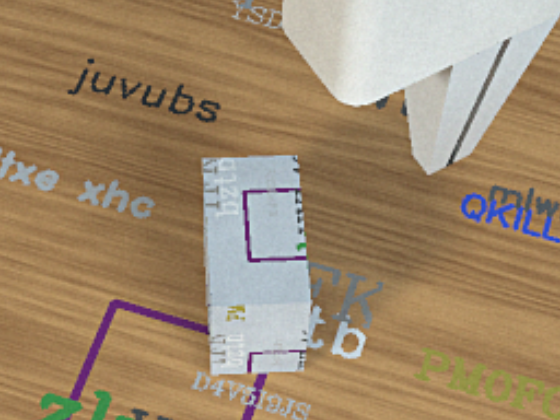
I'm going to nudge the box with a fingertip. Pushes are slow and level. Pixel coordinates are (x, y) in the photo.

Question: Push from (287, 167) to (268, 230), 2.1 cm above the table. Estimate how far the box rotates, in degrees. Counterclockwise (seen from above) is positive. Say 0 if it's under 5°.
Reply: 0
